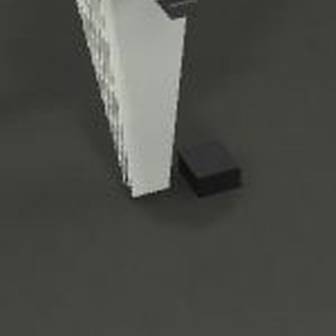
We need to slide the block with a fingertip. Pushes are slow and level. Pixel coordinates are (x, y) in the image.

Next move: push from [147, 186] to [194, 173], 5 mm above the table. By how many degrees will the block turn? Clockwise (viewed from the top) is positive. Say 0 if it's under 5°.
0
